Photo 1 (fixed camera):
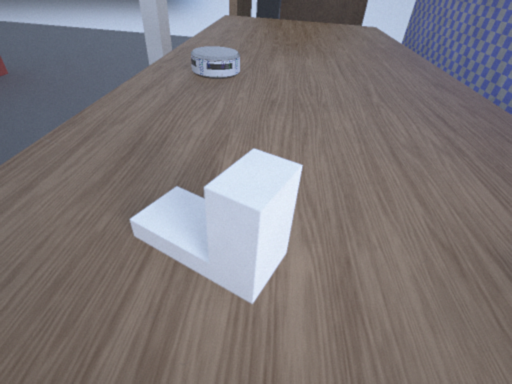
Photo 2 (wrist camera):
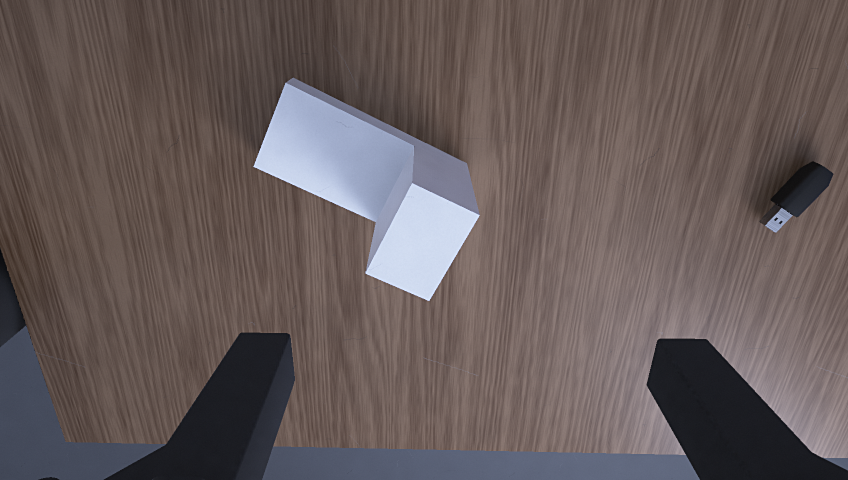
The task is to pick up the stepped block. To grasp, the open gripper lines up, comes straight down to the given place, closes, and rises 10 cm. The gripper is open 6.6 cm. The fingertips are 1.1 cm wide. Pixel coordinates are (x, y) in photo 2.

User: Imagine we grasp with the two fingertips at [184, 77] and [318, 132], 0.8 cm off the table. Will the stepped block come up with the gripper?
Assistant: No.
